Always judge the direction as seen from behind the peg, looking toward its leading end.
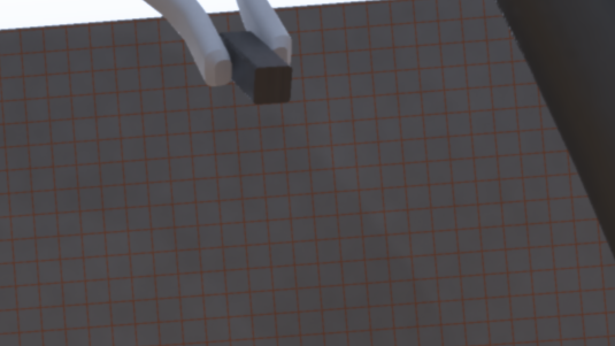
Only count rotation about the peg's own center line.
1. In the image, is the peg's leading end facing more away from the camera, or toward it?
toward
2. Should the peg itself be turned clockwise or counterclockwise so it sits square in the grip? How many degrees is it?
clockwise, 10°
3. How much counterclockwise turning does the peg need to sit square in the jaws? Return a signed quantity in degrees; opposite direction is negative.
-10
